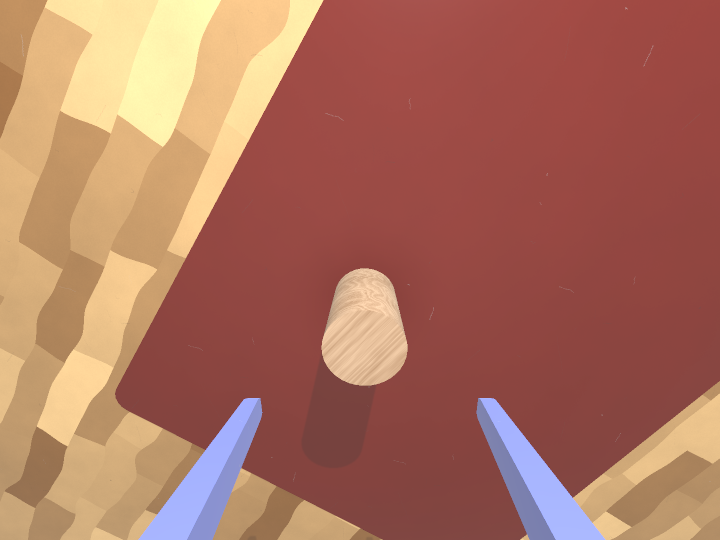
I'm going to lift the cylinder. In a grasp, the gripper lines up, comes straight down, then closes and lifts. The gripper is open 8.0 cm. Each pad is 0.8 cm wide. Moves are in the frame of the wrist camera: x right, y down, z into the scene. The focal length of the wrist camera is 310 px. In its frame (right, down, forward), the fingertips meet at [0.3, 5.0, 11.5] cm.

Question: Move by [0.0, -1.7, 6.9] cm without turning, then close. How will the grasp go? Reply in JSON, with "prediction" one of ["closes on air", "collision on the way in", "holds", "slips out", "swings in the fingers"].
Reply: {"prediction": "holds"}

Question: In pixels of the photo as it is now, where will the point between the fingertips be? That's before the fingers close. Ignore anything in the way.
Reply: [365, 325]

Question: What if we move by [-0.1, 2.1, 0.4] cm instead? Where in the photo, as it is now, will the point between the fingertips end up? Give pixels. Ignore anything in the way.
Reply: [364, 455]

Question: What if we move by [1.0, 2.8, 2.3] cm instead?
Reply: [389, 444]

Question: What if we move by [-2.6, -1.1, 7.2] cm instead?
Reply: [322, 334]

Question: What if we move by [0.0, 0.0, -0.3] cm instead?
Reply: [368, 409]

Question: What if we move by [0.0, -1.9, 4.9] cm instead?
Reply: [365, 329]

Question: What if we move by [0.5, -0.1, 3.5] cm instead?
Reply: [376, 372]

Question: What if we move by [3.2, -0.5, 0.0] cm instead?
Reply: [454, 391]
